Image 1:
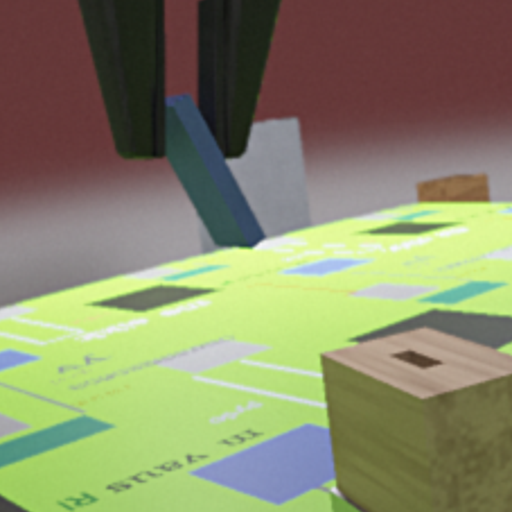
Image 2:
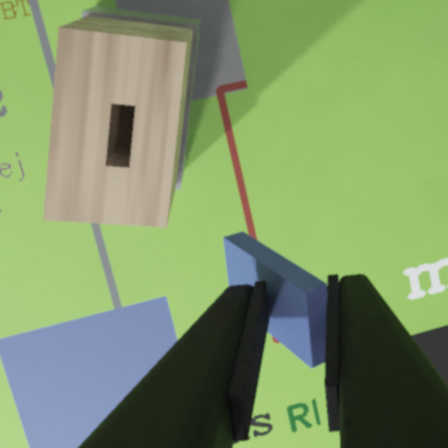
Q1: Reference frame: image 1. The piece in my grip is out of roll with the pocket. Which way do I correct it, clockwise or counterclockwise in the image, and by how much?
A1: Clockwise, by 12°.
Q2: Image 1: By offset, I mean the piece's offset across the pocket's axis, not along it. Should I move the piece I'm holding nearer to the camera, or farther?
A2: I should move it nearer.
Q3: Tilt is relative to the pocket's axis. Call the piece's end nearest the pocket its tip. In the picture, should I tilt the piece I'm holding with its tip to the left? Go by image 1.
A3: Yes
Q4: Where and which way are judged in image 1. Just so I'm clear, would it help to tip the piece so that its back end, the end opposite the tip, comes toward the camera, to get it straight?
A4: No
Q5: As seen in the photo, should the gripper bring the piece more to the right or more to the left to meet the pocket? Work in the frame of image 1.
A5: It should bring it more to the right.
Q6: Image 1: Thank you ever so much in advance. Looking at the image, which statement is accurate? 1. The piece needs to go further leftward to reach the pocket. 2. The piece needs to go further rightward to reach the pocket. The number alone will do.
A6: 2
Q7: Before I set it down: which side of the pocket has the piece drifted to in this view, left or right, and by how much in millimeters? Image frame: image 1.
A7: Left, 37.7 millimeters
